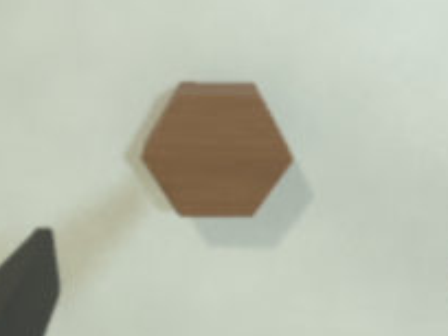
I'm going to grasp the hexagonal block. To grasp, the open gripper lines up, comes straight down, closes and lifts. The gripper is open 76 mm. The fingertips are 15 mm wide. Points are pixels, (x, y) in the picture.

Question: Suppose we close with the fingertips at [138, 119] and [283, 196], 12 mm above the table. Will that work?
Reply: Yes.
